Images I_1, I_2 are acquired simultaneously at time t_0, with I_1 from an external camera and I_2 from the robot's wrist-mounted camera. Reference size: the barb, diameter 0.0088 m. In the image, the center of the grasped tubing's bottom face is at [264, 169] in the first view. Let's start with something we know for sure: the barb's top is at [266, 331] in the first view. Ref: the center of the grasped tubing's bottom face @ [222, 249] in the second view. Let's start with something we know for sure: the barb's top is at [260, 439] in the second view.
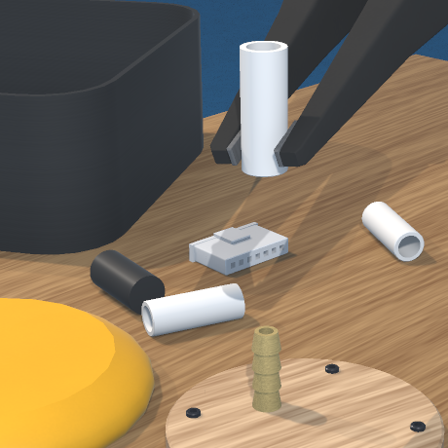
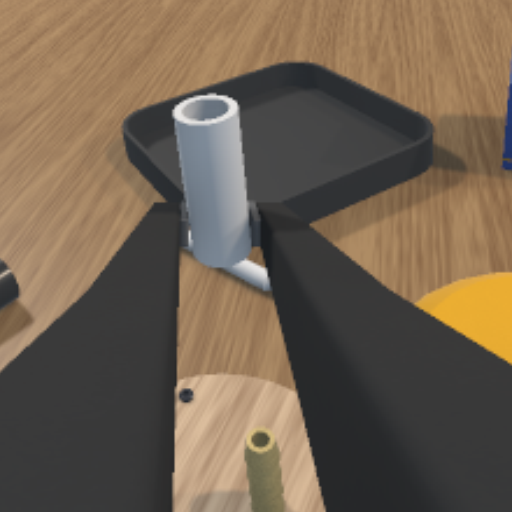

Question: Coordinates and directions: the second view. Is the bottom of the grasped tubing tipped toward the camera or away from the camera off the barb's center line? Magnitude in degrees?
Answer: 0°
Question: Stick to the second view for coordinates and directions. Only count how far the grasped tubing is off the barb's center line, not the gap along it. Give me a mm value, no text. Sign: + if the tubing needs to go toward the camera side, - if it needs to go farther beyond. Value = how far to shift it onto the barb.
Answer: 6.4
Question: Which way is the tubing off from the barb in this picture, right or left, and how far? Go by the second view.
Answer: Left, 3.3 mm
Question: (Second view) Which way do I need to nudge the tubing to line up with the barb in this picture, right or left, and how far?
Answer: Right, 3.3 mm
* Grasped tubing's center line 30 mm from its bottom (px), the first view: [263, 61]
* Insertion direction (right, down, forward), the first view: [0.02, 0.91, 0.42]
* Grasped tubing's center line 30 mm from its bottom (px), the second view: [207, 127]
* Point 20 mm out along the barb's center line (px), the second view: [253, 379]
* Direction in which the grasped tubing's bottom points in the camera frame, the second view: [0.12, 0.89, 0.43]
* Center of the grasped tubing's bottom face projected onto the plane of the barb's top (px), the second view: [243, 417]
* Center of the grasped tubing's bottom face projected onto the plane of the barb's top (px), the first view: [266, 342]
